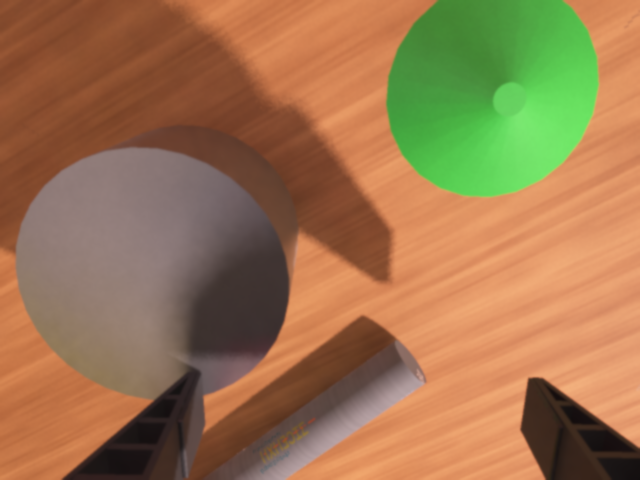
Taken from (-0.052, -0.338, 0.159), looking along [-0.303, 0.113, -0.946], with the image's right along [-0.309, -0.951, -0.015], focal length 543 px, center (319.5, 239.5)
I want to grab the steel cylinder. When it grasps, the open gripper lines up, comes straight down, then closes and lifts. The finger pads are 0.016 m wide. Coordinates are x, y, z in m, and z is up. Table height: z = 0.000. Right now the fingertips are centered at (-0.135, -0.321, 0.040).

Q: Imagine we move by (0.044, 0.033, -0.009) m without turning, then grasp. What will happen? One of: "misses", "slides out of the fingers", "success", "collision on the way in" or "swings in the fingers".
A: success
